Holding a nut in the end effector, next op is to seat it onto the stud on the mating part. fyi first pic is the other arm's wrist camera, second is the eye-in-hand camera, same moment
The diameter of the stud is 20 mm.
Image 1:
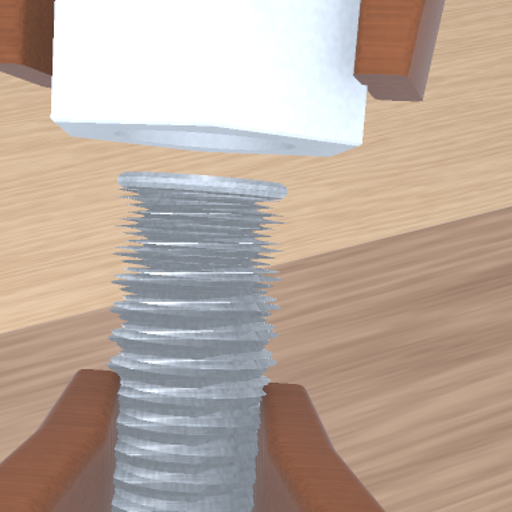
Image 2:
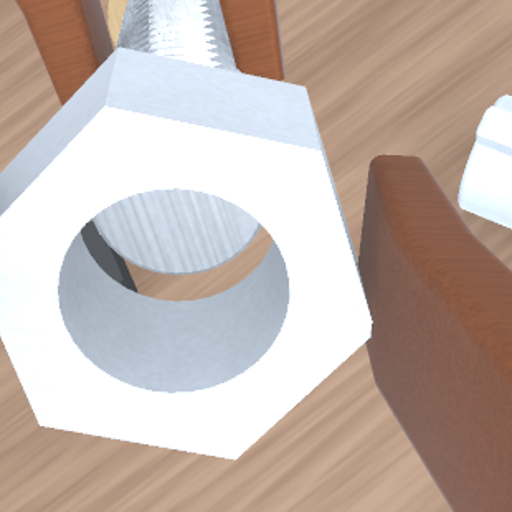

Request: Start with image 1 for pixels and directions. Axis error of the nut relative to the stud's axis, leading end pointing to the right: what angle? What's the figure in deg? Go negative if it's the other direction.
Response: 0
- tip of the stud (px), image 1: (203, 178)
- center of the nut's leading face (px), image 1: (205, 140)
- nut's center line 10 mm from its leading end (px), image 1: (210, 47)
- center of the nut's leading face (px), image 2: (178, 212)
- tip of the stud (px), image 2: (178, 196)
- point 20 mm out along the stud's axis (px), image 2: (173, 288)
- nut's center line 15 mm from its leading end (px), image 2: (174, 283)
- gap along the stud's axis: 4 mm
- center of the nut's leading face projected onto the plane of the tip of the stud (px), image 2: (179, 195)
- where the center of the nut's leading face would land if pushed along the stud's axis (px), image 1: (202, 178)
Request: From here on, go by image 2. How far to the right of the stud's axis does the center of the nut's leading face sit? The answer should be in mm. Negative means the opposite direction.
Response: 0
